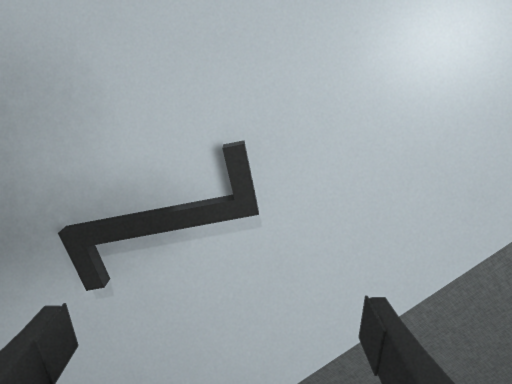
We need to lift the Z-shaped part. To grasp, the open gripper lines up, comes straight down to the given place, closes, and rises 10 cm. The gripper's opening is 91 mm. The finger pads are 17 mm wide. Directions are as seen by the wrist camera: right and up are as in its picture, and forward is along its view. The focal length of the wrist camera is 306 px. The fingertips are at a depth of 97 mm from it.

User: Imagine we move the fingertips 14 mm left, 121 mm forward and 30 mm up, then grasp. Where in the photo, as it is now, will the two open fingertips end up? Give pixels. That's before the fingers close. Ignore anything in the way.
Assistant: (155, 207) and (283, 205)

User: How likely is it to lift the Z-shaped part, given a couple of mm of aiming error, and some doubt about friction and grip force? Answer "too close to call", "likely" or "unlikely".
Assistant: unlikely
